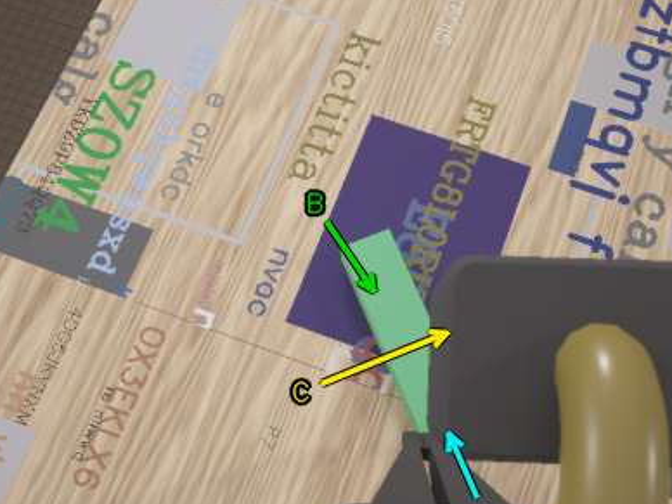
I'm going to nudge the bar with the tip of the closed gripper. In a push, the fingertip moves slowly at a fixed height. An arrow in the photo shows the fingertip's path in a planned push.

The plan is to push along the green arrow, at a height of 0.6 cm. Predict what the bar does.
It slides along with almost no turn.
